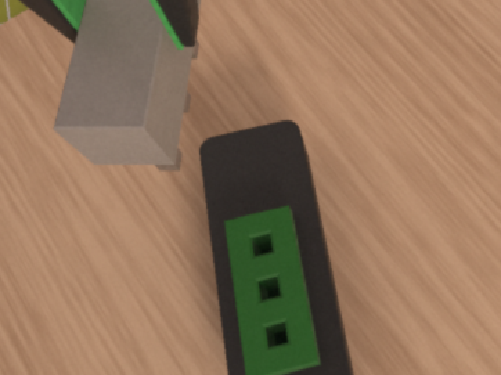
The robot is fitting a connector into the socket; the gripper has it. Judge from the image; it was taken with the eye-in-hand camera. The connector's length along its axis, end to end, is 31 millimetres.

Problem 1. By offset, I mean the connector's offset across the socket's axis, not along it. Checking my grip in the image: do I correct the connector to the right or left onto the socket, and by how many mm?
Right, 9 mm
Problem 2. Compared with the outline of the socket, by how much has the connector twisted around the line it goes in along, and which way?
Clockwise, 14°.
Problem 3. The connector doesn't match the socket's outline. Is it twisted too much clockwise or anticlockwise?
clockwise
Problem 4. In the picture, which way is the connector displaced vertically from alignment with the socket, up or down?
Up
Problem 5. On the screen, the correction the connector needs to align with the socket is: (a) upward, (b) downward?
(b) downward
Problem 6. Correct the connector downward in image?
Yes
